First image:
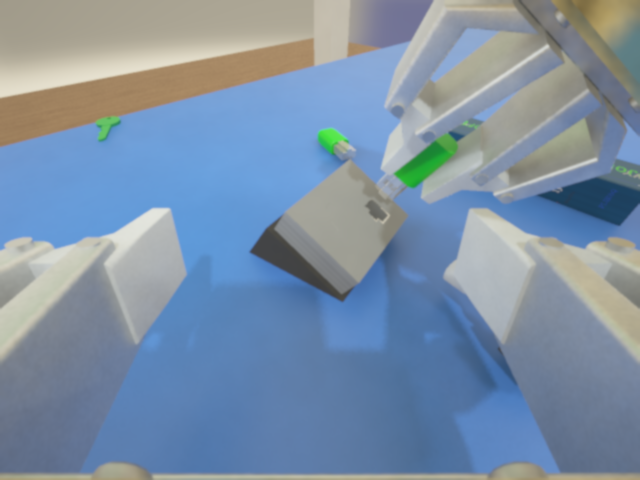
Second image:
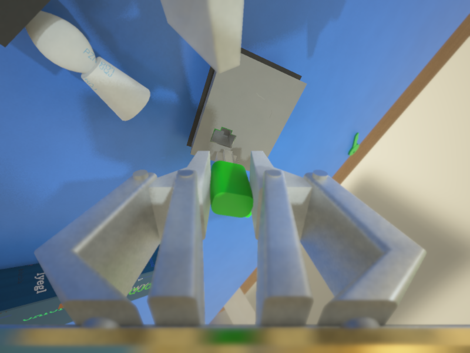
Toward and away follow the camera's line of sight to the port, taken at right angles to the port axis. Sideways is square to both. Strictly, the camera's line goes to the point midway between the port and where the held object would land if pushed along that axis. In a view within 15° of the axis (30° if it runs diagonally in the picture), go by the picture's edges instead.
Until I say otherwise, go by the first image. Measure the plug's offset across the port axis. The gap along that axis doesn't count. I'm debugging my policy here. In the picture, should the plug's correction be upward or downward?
Downward

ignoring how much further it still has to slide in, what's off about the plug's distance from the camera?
it's too far

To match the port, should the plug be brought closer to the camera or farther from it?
Closer

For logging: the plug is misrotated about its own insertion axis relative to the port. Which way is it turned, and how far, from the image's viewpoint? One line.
counterclockwise 6 degrees
